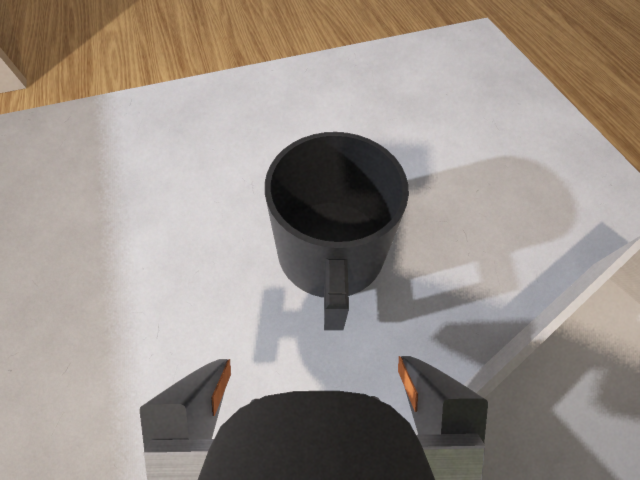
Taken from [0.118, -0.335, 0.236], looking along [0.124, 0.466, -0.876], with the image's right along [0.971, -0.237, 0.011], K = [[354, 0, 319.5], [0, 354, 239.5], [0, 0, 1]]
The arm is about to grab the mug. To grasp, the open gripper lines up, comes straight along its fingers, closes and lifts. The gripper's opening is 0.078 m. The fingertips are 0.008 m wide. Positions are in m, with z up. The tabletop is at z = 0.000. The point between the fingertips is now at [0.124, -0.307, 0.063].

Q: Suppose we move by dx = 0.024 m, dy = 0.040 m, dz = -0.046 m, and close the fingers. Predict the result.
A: It's held firmly, and lifts cleanly.

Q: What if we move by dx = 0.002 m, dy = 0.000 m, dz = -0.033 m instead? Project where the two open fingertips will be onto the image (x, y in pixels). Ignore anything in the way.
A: [246, 376] and [388, 373]

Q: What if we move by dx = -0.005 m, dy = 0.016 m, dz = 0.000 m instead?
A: [216, 334] and [376, 332]

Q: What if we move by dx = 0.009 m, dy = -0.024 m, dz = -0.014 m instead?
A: [263, 419] and [428, 415]

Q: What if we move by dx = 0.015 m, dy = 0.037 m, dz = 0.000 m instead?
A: [251, 287] and [401, 285]

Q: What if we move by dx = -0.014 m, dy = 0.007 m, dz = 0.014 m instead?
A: [188, 352] and [368, 349]

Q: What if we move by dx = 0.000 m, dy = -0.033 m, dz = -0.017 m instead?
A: [247, 446] and [414, 442]

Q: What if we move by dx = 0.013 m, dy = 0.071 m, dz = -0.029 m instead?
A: [248, 254] and [370, 253]

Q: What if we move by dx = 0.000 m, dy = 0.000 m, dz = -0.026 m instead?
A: [241, 374] and [388, 372]
